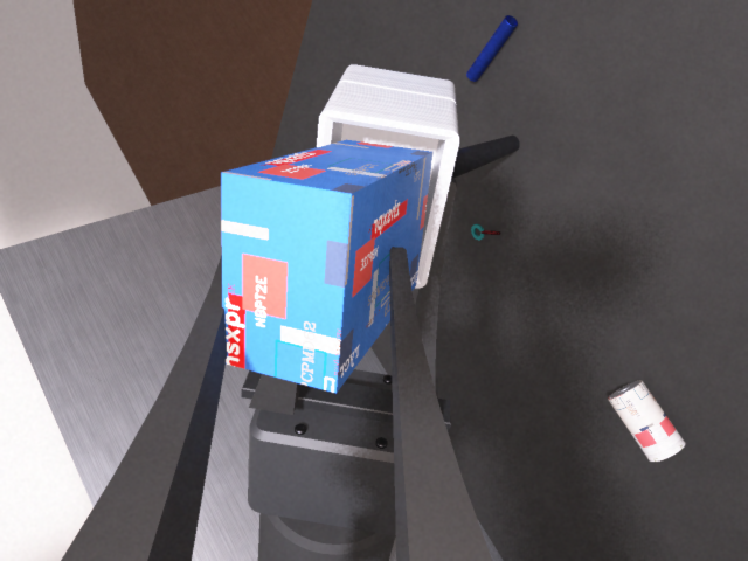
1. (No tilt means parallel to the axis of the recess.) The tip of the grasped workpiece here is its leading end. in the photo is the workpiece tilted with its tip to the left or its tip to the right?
right
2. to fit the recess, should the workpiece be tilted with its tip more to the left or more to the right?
left
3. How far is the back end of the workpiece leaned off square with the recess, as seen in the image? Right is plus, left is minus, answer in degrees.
-15°
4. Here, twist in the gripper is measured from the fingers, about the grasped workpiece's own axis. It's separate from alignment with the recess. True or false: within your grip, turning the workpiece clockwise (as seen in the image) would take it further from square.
True
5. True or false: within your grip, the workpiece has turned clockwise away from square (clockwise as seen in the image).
True
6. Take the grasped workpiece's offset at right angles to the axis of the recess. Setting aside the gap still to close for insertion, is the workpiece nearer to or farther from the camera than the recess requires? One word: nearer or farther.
nearer
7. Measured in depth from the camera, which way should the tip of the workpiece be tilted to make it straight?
Toward the camera
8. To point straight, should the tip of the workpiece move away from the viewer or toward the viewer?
toward
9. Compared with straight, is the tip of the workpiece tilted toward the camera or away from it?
The tip is tilted 12° away from the camera.
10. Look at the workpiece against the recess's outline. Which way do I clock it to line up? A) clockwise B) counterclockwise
A
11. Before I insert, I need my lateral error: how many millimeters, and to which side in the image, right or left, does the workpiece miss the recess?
2 mm, right
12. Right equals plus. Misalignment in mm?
2 mm
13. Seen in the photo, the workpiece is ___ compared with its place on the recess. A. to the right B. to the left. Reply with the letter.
A
